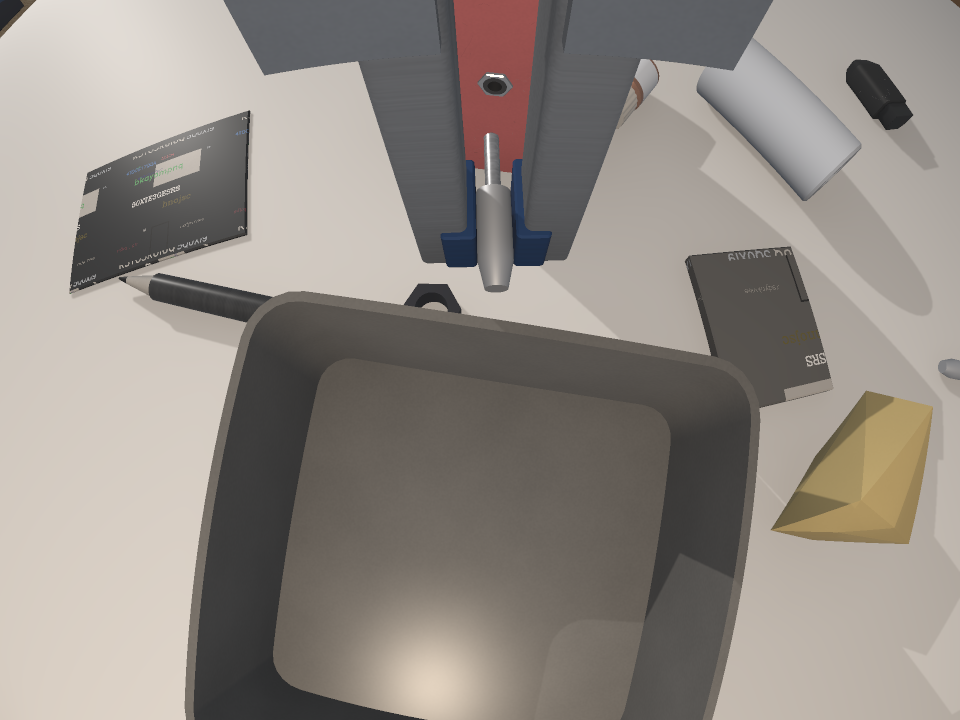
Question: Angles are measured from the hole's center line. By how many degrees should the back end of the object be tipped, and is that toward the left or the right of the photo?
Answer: 10°, toward the left.

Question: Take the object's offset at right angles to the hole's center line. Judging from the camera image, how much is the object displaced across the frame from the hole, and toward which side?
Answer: 1.4 mm toward the right

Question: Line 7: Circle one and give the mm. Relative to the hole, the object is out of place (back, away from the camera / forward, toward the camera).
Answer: Forward, toward the camera, 1.3 mm

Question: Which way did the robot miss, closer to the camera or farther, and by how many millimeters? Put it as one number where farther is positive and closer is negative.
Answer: -1.3 mm

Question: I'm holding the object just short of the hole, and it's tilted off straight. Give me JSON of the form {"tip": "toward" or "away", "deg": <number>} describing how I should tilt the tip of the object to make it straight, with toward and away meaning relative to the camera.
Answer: {"tip": "away", "deg": 2}
